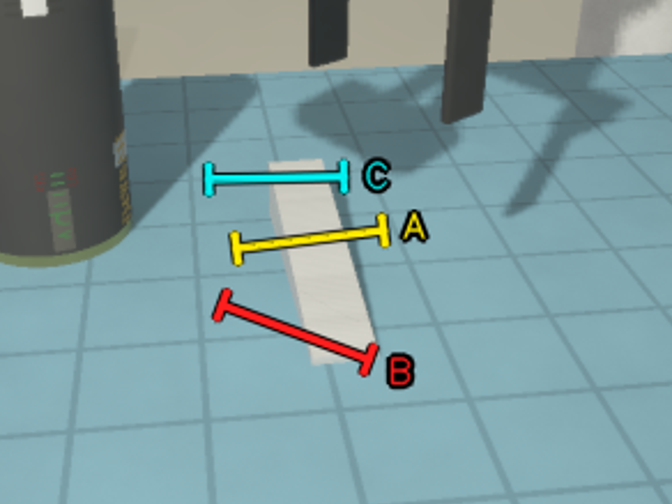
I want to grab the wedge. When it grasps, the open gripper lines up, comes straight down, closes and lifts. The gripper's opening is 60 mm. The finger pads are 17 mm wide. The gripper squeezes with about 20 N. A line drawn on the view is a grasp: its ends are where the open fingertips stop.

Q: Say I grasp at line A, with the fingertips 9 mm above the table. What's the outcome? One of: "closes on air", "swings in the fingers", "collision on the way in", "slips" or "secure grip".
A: secure grip
